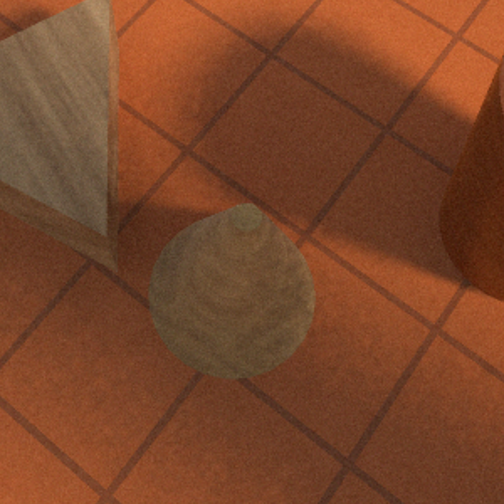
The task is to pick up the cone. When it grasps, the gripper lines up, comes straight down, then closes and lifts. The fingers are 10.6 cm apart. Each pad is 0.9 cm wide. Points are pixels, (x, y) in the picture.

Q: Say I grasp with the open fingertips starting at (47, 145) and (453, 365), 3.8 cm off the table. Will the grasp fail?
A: No.
